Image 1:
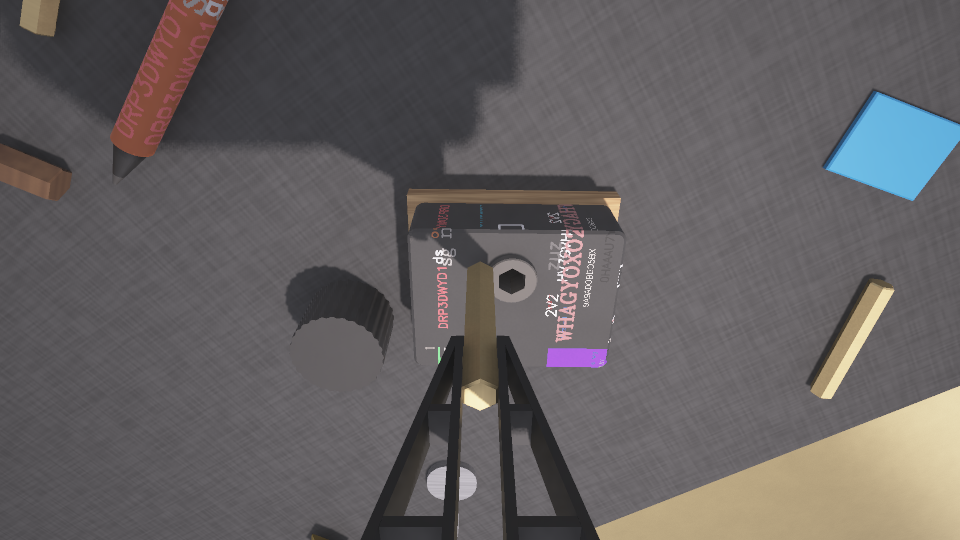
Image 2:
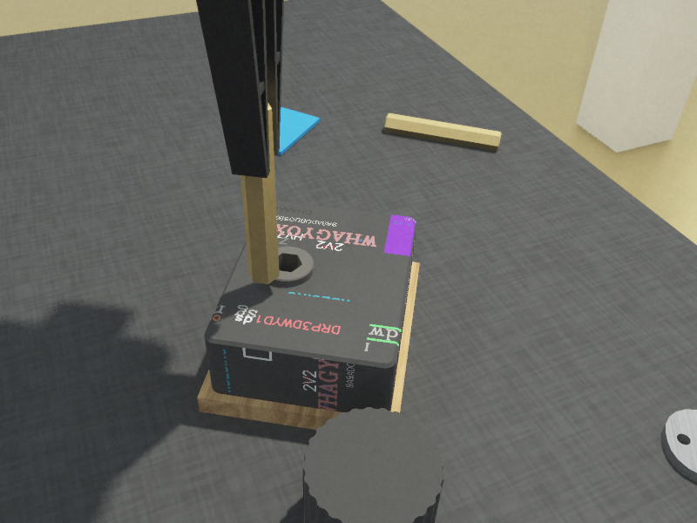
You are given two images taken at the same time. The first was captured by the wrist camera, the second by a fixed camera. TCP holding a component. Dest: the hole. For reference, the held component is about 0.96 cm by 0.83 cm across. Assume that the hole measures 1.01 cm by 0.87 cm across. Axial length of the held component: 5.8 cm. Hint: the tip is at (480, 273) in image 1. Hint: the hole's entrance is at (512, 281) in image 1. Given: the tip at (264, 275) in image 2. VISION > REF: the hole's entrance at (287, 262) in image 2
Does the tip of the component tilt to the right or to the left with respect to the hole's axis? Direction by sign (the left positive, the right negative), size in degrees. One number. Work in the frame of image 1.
0

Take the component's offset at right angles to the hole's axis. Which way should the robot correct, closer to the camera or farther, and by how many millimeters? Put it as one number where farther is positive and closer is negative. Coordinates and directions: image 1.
+5.4 mm

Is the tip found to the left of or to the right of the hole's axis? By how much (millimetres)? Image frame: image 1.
10.4 mm left

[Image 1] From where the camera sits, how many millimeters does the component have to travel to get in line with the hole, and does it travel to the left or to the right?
10.4 mm, to the right
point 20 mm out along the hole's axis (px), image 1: (515, 314)
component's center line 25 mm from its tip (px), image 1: (480, 316)
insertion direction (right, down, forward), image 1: [0.00, -0.46, 0.89]
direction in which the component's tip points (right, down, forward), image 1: [0.00, -0.46, 0.89]
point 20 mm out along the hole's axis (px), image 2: (285, 211)
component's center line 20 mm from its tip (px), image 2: (260, 223)
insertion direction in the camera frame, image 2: [-0.03, 0.76, 0.65]
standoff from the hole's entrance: 2.9 mm
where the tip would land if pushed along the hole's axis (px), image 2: (264, 282)
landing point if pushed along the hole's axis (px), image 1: (480, 269)

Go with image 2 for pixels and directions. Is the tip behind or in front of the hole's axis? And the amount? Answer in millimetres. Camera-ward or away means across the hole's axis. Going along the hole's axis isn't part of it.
9.1 mm in front

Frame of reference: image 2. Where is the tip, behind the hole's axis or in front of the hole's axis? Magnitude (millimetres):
9.1 mm in front
